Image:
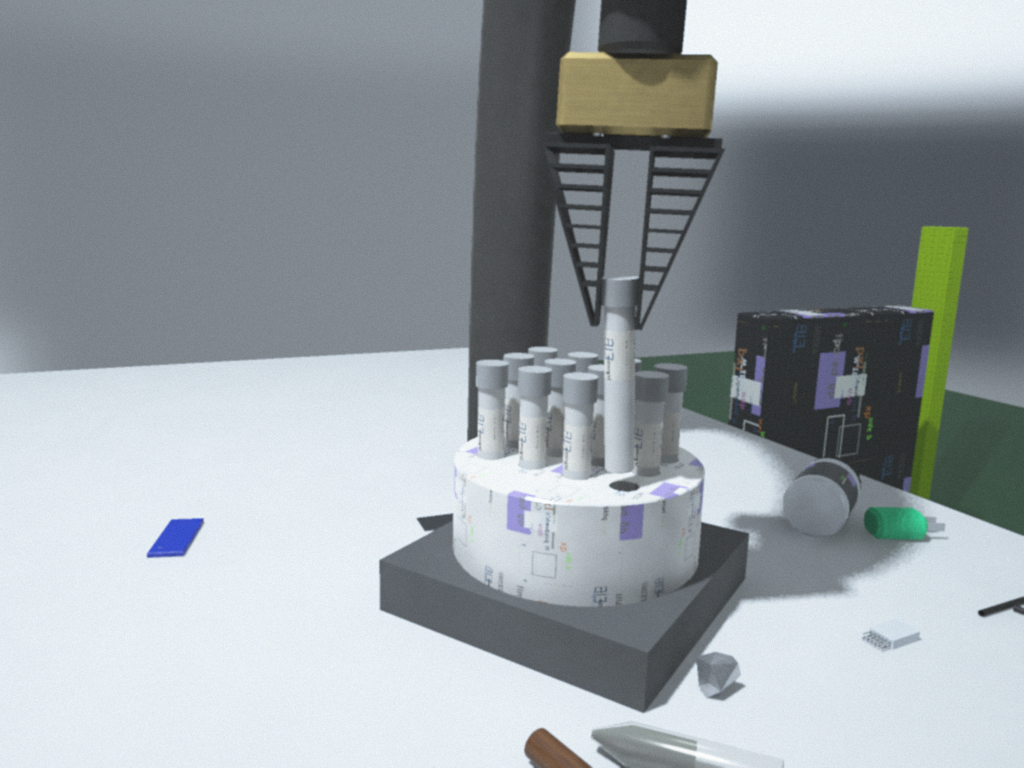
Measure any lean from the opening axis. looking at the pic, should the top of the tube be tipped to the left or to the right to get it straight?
right

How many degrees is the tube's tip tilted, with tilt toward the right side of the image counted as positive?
3°

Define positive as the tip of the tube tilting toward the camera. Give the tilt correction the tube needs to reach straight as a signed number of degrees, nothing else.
2

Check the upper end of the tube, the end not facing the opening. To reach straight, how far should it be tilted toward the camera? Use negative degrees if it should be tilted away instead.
-2°

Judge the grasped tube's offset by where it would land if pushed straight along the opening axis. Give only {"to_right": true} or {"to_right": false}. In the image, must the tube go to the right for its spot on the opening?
{"to_right": true}
